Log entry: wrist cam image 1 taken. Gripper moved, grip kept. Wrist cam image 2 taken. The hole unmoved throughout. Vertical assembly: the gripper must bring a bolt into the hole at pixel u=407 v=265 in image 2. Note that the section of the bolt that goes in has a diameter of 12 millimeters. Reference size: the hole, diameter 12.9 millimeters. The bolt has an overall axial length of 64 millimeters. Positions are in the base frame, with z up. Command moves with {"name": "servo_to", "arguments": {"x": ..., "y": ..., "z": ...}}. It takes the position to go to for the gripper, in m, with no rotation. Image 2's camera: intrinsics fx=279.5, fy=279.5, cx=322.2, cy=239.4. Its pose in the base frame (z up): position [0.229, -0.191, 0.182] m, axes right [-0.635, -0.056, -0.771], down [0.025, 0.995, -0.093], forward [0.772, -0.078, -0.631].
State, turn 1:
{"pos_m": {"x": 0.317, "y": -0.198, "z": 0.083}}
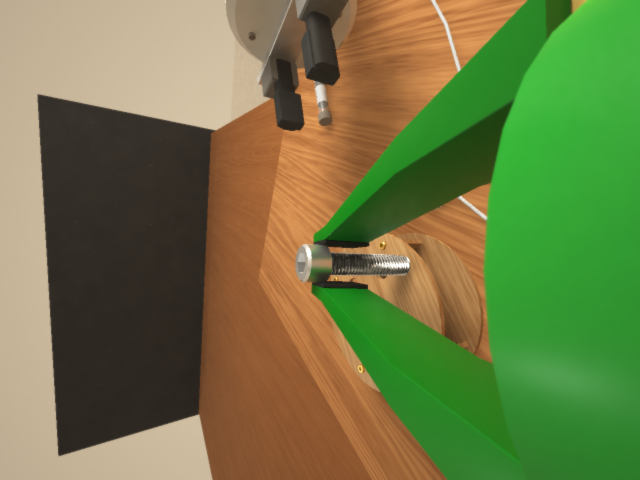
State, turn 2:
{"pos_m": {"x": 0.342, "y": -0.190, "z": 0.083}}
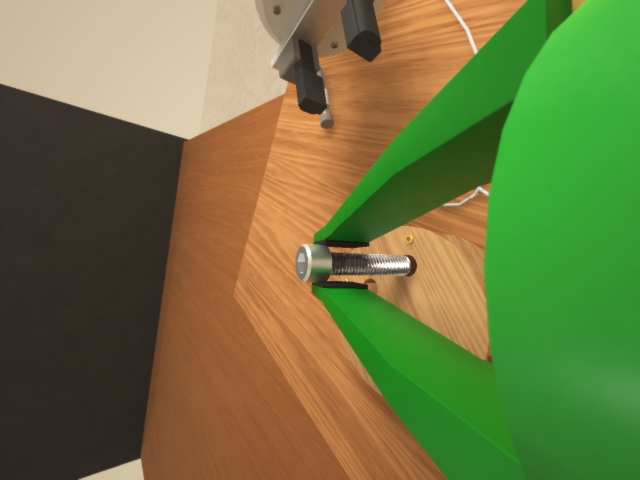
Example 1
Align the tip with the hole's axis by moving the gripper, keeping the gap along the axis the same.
{"name": "servo_to", "arguments": {"x": 0.342, "y": -0.190, "z": 0.083}}
